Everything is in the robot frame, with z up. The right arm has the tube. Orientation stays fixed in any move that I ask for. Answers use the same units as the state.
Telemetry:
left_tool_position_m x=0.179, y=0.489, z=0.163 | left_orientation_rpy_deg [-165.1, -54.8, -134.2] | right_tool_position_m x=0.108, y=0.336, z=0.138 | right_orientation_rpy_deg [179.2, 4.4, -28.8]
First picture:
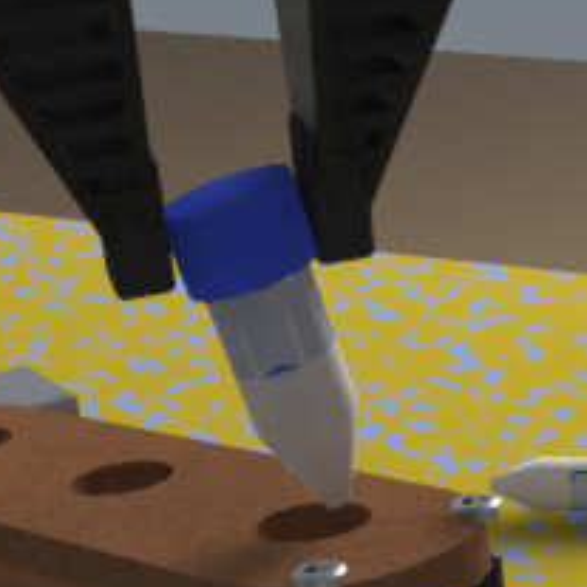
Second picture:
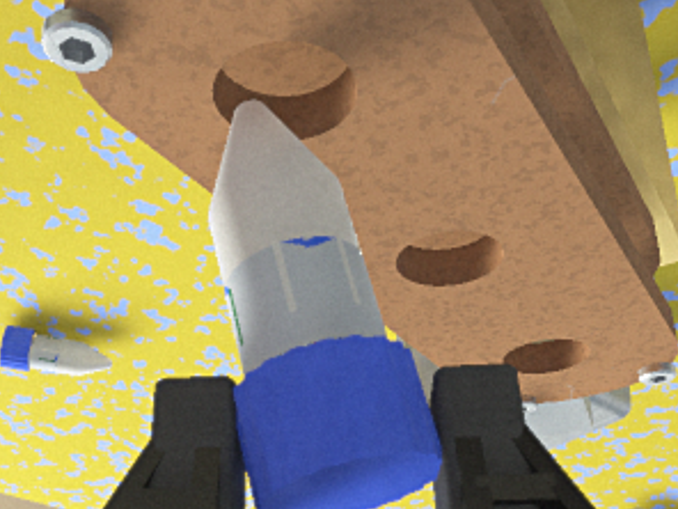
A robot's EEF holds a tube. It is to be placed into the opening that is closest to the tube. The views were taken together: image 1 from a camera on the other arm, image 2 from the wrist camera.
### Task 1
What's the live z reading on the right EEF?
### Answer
0.138 m

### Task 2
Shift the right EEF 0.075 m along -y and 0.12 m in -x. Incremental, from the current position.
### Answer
x=-0.120, y=-0.075, z=0.000
